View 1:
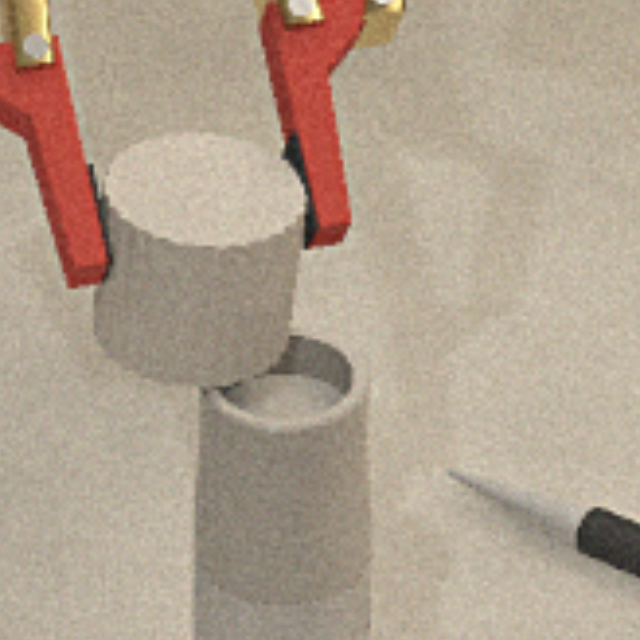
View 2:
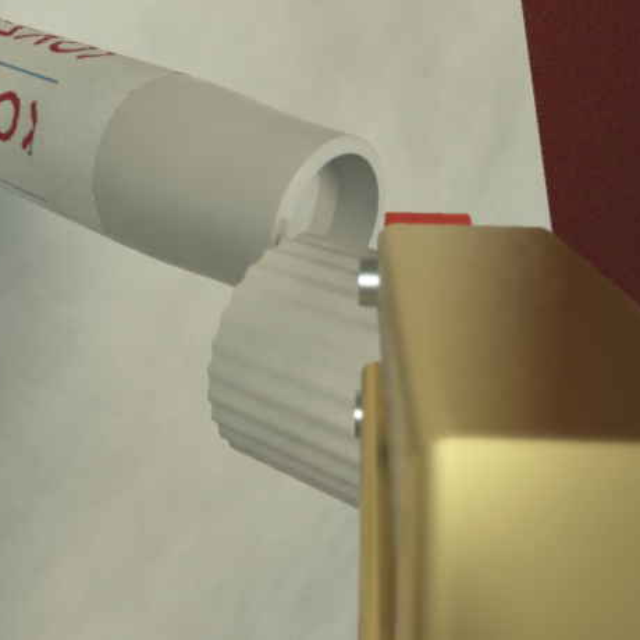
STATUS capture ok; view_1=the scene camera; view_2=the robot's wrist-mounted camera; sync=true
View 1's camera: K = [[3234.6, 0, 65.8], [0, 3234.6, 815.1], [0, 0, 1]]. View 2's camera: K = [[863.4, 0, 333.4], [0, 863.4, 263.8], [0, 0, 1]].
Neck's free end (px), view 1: (284,376)
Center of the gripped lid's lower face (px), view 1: (190,329)
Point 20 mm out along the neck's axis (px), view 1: (285,283)
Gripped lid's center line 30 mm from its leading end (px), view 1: (205,188)
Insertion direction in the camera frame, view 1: [0.04, 0.71, 0.70]
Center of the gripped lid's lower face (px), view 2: (288,344)
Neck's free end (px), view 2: (333,228)
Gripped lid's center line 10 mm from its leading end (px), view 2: (339,363)
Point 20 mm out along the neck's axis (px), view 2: (439,268)
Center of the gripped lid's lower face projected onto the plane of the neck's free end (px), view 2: (275,338)
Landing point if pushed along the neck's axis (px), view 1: (190,341)

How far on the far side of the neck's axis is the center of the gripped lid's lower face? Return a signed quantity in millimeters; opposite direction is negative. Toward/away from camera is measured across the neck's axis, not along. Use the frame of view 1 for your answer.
11

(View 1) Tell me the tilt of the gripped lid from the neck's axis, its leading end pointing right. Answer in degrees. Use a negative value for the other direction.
-5

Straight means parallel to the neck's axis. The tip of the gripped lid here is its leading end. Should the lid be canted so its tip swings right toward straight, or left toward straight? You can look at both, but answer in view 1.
Right

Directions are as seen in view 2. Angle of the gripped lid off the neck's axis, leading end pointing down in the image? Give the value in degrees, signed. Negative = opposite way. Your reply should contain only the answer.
5
